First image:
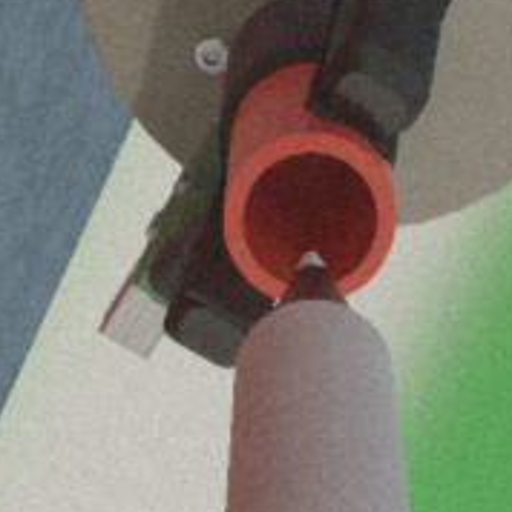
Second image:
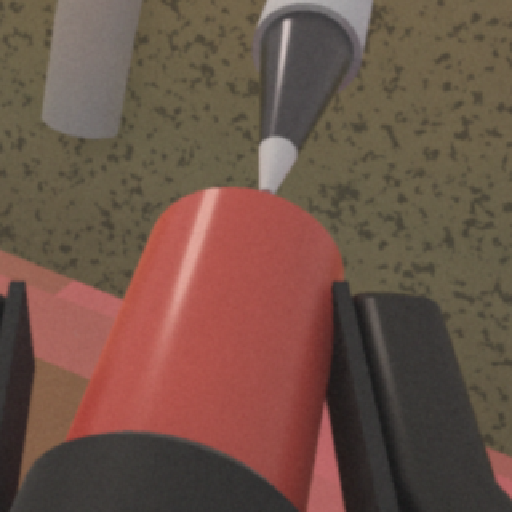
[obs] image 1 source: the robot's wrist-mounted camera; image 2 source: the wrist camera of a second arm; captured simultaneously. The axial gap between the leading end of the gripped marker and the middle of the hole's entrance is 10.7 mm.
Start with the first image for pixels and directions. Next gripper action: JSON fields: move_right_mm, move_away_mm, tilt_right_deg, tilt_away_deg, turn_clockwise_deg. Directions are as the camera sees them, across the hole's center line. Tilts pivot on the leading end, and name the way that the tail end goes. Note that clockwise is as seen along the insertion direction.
{"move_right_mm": 0.0, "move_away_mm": 0.1, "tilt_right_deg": 0, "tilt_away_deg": 0, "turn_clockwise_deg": 0}
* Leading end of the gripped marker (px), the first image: (310, 258)
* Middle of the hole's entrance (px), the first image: (310, 221)
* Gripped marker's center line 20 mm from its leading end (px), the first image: (312, 340)
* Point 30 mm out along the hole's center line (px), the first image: (312, 337)
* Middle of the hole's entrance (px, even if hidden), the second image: (244, 266)
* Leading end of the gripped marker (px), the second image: (266, 193)
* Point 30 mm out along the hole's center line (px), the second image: (294, 89)
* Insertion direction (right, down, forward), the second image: [-0.25, 0.58, -0.77]
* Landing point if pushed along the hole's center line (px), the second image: (245, 267)
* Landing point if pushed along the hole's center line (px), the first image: (310, 220)
